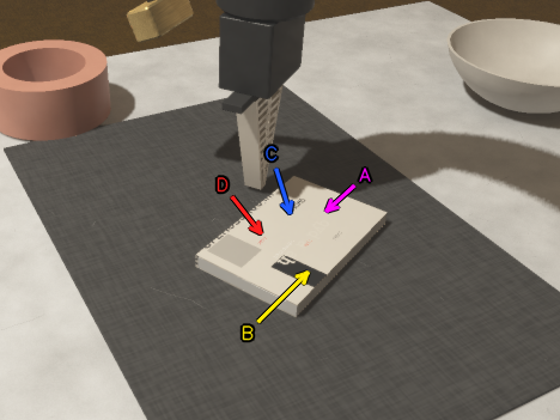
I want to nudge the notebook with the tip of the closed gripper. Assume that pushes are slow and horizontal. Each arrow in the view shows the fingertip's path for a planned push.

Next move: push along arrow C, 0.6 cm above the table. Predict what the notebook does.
It slides, and turns clockwise by about 15° (seen from above).
